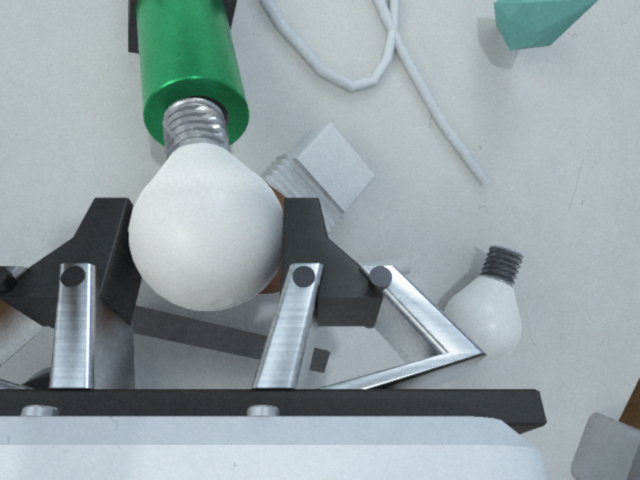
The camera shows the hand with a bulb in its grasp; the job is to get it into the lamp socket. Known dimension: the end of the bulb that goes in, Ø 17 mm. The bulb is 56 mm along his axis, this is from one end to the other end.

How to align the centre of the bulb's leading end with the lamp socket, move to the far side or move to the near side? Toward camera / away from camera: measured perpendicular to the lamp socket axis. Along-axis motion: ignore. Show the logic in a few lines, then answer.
Leading end at (194, 120), lamp socket at (198, 119)
Gap along the axis ≈ 3.8 mm
Pushed straight in, it lands at (192, 110)
Its miss has a component of 9.6 px to the near side
Scale that way ≈ 2.7 px/mm
Offset = 9.6 / 2.7 = 3.6 mm
Final answer: Far side

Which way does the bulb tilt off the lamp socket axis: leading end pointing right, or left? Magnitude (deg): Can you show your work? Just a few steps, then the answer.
Leading end at (194, 120)
50 mm back along its center line: (217, 279)
If it were straight, that would be at (217, 279)
The difference has a component of 0.0 px right
At about 4.63 px/mm, that's 0.0 / 4.63 = 0.0 mm
Its tail end leans asin(0.0 / 50) = 0° that way
Final answer: 0°
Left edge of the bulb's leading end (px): (165, 122)
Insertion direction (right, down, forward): [-0.24, -0.84, 0.49]
